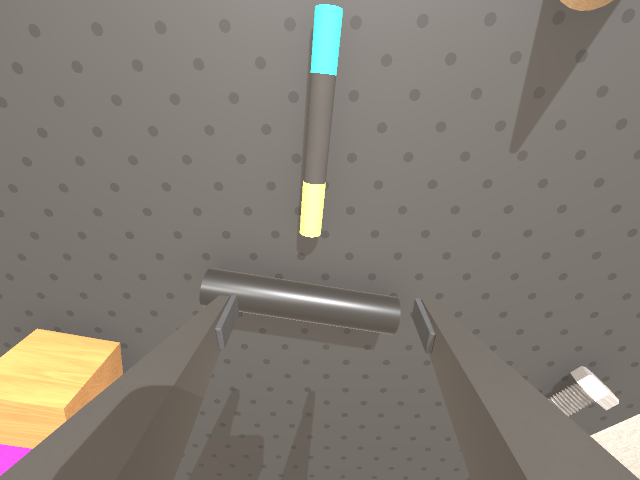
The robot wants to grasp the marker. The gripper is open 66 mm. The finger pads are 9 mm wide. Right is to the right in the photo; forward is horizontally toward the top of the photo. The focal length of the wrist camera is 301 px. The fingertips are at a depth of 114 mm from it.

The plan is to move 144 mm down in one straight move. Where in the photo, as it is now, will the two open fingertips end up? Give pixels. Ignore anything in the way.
(286, 195) and (367, 195)

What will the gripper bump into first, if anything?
The table

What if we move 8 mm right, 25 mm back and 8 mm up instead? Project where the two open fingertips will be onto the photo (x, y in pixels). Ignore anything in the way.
(260, 369) and (430, 373)

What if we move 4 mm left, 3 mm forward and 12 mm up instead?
(214, 318) and (410, 322)

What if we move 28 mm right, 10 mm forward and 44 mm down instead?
(316, 233) and (450, 235)

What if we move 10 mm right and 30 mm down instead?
(276, 264) and (417, 267)

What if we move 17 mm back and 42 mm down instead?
(263, 281) and (388, 283)

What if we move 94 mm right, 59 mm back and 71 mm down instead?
(416, 312) and (516, 314)

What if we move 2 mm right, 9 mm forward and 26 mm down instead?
(255, 250) and (404, 252)
